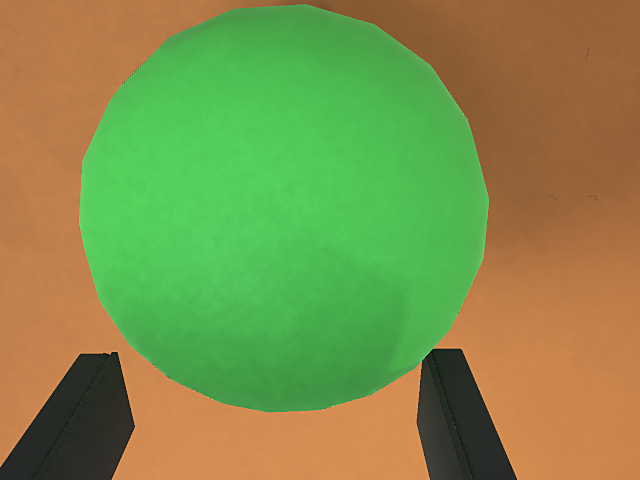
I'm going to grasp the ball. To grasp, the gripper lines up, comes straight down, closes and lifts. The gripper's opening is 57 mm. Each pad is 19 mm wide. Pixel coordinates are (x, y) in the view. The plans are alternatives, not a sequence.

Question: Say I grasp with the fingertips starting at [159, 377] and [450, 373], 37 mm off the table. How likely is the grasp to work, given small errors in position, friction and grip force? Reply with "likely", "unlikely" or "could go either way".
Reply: unlikely

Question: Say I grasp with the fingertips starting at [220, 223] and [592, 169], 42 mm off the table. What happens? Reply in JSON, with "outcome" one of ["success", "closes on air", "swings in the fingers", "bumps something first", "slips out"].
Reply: {"outcome": "bumps something first"}
